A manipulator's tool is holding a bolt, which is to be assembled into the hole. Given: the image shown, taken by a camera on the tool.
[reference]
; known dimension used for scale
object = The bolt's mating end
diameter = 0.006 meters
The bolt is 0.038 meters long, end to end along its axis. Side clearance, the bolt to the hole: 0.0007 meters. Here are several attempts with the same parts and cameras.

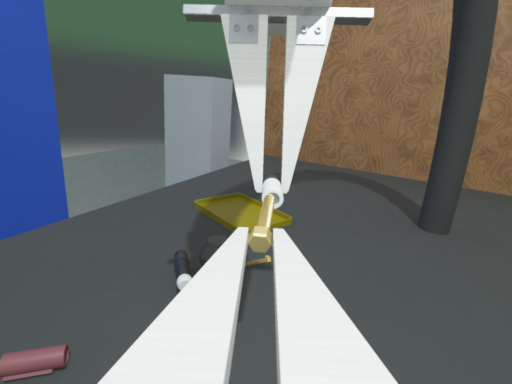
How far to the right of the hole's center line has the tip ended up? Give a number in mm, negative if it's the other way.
-1.5
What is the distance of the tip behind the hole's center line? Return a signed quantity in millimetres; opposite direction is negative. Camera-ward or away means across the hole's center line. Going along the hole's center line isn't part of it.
-0.5
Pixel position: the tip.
(269, 199)
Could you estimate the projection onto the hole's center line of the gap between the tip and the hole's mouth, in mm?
0.8

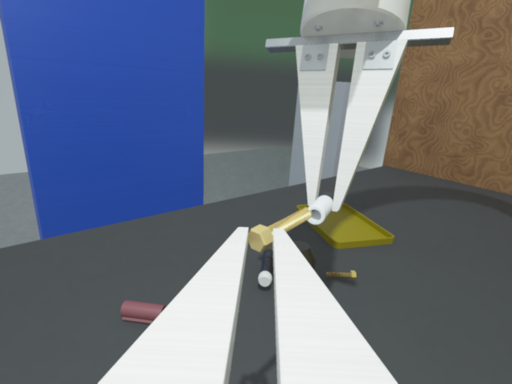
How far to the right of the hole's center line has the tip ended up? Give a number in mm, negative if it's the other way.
+1.3
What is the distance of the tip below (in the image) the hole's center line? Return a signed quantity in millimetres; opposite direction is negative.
-8.1
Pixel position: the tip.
(307, 213)
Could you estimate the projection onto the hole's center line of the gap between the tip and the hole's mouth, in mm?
20.5

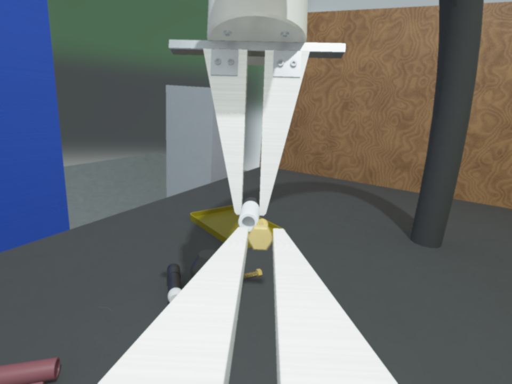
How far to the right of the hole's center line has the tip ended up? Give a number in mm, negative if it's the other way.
+7.5
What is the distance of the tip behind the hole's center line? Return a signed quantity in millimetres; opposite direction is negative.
-2.8
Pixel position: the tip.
(262, 224)
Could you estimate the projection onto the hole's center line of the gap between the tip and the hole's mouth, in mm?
7.7

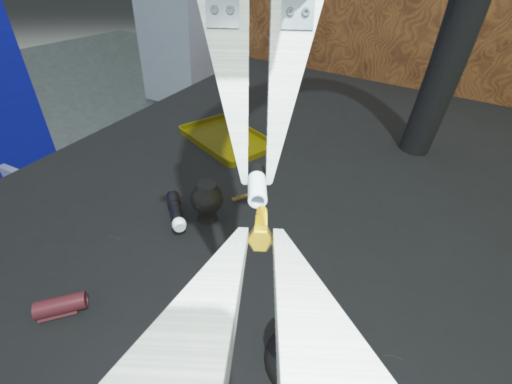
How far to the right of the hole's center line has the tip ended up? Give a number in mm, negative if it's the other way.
+2.1
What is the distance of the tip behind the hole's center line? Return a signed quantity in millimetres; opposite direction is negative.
-3.4
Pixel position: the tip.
(261, 210)
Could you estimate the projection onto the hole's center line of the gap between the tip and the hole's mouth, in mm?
12.6

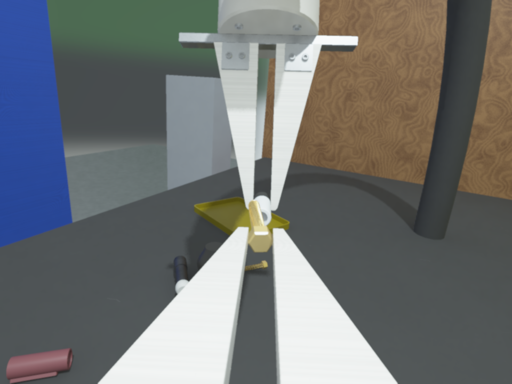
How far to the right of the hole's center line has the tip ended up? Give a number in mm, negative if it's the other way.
-4.5
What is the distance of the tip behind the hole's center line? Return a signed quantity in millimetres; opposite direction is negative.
-10.1
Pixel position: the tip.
(253, 204)
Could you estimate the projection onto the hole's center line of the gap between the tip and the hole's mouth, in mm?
9.0
